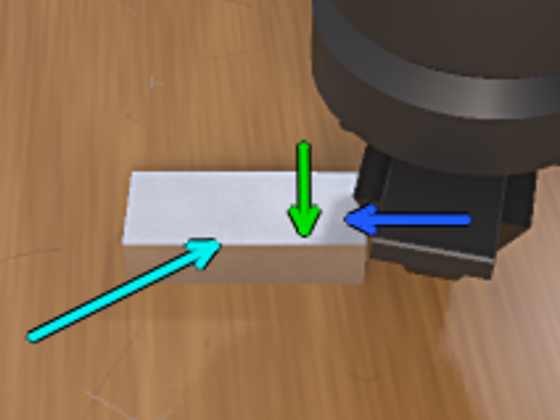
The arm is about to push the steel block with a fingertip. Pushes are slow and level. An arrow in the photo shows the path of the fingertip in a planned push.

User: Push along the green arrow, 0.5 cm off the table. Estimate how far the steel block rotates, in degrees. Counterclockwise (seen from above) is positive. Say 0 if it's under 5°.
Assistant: -40
